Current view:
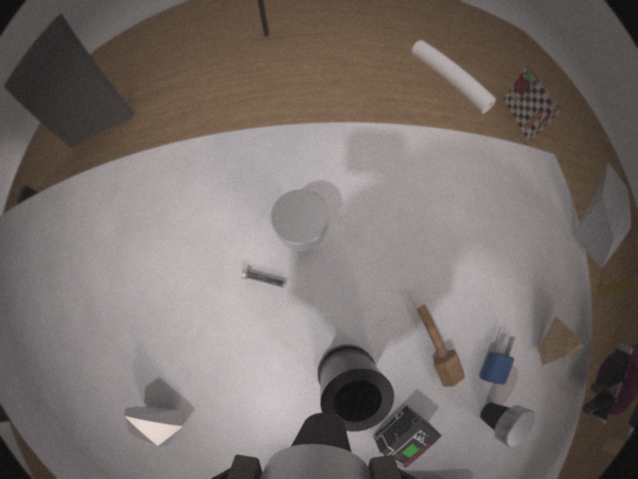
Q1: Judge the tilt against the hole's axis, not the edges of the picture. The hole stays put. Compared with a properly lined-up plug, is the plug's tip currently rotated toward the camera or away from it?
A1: The tip is rotated 3° toward the camera.

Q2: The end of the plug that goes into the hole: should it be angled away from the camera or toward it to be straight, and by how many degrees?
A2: Away from the camera, 3°

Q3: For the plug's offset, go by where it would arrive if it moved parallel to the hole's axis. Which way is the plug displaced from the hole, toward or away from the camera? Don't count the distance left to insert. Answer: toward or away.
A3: away

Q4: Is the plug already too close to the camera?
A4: No

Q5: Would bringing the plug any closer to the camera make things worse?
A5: No

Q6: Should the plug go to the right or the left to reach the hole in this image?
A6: The right

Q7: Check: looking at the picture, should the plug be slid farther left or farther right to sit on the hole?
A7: Farther right

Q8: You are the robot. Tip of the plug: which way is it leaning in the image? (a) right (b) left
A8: a
